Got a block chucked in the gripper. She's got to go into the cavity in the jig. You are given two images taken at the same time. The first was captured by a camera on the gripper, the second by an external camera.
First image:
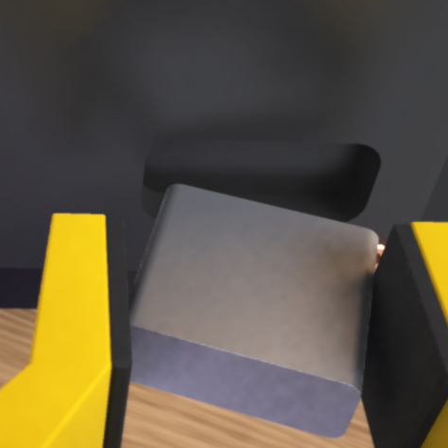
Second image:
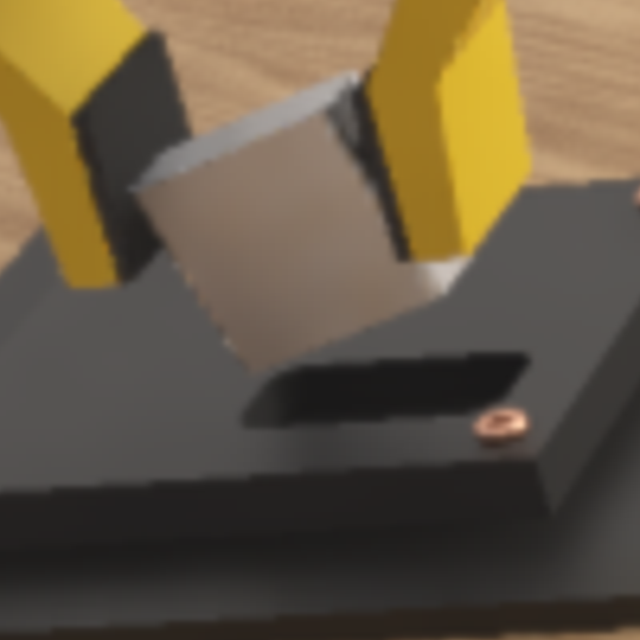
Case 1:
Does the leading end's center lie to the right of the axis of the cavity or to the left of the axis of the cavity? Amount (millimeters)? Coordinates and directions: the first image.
left, 1 mm
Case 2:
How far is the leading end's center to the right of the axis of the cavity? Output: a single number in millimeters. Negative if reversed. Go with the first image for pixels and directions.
-1
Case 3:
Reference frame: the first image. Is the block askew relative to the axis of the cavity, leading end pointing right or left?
right
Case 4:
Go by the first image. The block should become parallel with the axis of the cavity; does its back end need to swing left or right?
right
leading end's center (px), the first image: [264, 234]
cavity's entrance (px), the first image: [258, 183]
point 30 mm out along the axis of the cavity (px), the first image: [297, 368]
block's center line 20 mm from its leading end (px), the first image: [236, 356]
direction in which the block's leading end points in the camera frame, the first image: [0.31, -0.66, 0.68]
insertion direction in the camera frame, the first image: [0.01, -0.69, 0.72]
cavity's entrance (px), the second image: [384, 389]
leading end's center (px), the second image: [358, 315]
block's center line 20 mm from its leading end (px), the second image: [259, 160]
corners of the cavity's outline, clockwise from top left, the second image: [277, 366], [541, 348], [495, 413], [227, 431]
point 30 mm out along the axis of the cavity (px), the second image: [313, 138]
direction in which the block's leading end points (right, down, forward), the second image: [0.46, 0.80, 0.37]
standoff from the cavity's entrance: 9 mm
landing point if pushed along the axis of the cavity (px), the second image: [379, 391]
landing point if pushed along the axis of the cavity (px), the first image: [254, 185]
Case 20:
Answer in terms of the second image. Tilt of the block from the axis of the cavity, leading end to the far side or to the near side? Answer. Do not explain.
near side
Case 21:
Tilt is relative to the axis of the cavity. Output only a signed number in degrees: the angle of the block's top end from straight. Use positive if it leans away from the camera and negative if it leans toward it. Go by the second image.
7
